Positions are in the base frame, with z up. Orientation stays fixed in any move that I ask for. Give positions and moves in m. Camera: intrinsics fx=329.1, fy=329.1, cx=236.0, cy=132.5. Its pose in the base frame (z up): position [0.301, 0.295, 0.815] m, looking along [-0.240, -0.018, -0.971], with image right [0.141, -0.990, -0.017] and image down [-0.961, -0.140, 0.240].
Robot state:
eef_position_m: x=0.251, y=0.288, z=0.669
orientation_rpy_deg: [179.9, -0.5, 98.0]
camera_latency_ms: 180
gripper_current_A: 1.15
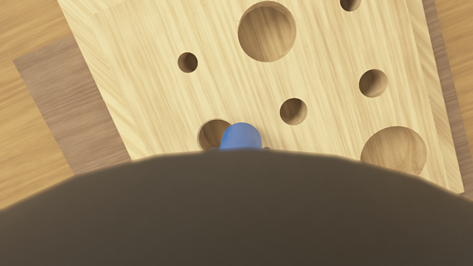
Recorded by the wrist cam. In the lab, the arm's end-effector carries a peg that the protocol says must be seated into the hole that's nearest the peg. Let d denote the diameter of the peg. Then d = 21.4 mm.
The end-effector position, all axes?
x=0.251, y=0.288, z=0.669
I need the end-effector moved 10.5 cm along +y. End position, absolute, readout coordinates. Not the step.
x=0.251, y=0.393, z=0.669
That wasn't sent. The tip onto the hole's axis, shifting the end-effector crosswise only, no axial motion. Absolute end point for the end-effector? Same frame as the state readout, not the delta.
x=0.250, y=0.301, z=0.669
